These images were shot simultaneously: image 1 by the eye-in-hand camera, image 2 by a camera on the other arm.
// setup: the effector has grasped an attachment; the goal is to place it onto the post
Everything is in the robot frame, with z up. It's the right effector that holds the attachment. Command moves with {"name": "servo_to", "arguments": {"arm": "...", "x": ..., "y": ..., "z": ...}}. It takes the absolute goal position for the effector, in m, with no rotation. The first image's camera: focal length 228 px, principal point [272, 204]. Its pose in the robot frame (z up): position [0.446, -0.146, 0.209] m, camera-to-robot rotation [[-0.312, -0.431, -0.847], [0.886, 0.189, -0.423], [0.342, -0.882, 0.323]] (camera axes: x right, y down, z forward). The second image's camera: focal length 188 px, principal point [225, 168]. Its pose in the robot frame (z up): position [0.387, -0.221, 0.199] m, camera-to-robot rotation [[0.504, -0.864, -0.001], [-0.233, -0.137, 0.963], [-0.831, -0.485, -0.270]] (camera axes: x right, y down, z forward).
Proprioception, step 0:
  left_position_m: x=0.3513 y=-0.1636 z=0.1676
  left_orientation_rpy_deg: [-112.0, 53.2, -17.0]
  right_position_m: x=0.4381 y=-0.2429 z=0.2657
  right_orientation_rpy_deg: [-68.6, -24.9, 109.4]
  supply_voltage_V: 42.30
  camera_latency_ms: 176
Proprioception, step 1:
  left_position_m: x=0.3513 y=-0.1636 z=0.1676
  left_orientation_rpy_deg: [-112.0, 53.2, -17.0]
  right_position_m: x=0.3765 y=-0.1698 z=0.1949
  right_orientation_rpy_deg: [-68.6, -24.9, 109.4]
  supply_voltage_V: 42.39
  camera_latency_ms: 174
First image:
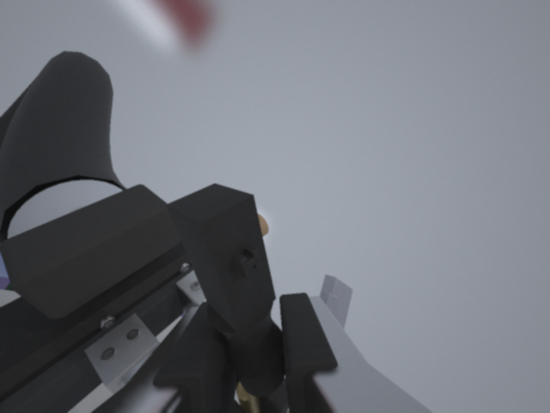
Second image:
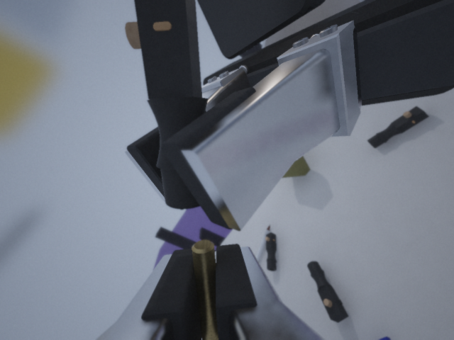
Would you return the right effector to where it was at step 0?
{"name": "servo_to", "arguments": {"arm": "right", "x": 0.4381, "y": -0.2429, "z": 0.2657}}

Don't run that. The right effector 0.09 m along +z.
{"name": "servo_to", "arguments": {"arm": "right", "x": 0.3765, "y": -0.1698, "z": 0.2849}}
